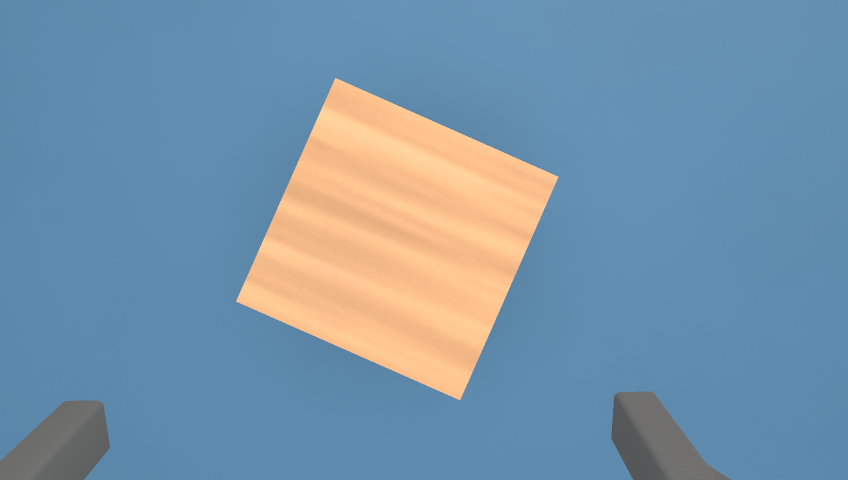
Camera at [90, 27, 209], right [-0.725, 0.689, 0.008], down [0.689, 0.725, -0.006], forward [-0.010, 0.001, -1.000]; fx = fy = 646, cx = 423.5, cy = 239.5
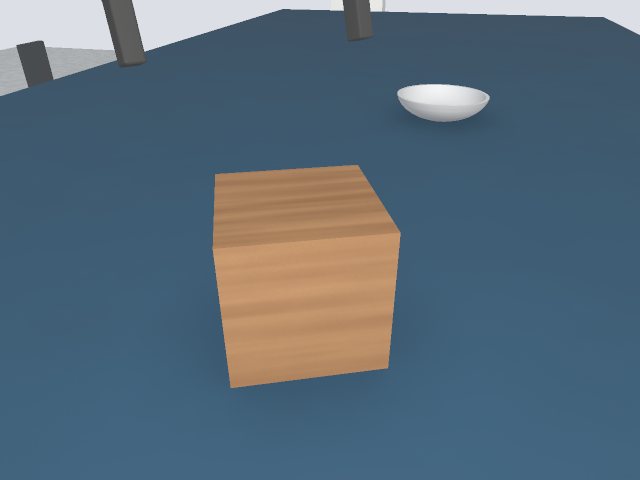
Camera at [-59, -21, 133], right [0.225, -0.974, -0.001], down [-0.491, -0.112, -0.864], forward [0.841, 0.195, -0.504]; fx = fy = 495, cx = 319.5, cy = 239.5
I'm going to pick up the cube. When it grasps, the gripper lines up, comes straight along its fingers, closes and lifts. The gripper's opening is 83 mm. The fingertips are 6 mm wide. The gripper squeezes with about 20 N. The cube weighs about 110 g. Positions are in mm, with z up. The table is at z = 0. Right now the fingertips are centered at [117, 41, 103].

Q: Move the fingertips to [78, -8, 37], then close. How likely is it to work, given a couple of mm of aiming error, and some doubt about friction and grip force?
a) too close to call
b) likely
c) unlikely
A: c

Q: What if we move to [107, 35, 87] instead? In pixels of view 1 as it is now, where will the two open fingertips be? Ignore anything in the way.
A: [161, 338] and [599, 332]
